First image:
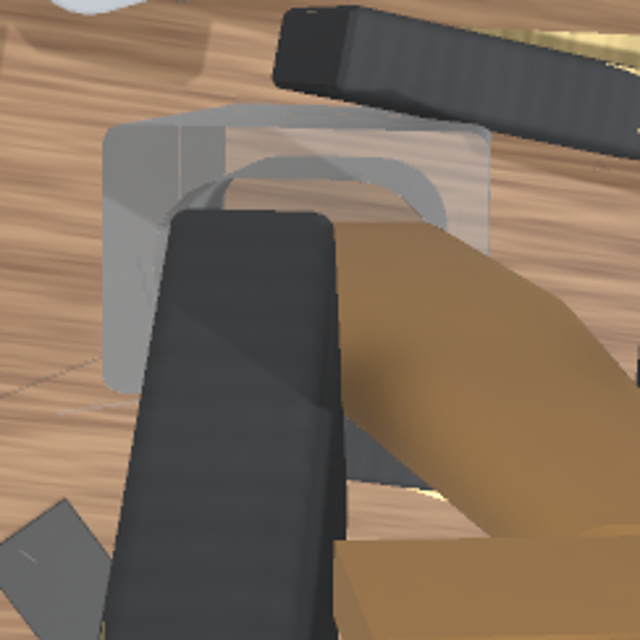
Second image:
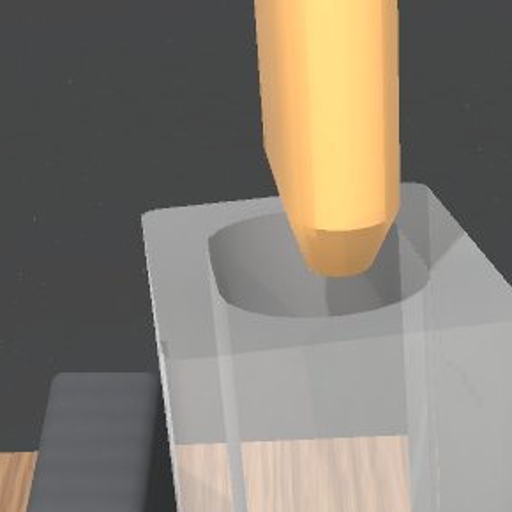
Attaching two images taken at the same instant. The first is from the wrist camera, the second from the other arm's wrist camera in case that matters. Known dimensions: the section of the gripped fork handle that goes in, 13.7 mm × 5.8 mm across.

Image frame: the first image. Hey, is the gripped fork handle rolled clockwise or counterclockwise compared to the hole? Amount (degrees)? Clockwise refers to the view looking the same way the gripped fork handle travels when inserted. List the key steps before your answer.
Across its leading end, its midline runs from (352, 285) to (353, 234)
Matched to the hole, that would run from (352, 285) to (353, 234)
So it's rolled about 0°
=> 0 degrees
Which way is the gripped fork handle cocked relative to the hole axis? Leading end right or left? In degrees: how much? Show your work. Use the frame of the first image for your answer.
Leading end at (353, 259)
50 mm back along its center line: (458, 362)
If it were straight, that would be at (281, 361)
The difference has a component of 176.4 px right
At about 22.04 px/mm, that's 176.4 / 22.04 = 8.0 mm
Its rear end leans asin(8.0 / 50) = 9° that way, so its leading end points left
=> left, 9 degrees
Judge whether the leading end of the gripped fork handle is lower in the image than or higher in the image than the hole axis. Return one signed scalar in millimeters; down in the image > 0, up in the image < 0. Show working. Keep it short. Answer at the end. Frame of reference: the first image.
Leading end at (353, 259), hole at (294, 263)
Gap along the axis ≈ 2.2 mm
Pushed straight in, it lands at (355, 256)
Its miss has a component of 6.6 px up in the image
Scale that way ≈ 14.43 px/mm
Offset = 6.6 / 14.43 = 0.5 mm
=> -0.5
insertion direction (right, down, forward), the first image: [-0.03, -0.11, 0.99]
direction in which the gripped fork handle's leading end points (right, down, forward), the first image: [-0.19, -0.11, 0.98]
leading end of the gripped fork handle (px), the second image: (332, 241)
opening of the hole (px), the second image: (313, 257)
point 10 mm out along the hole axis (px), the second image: (300, 82)
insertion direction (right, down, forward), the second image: [0.06, 0.91, 0.42]
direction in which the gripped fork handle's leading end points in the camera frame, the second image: [0.03, 0.83, 0.56]
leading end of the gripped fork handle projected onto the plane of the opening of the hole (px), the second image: (334, 279)
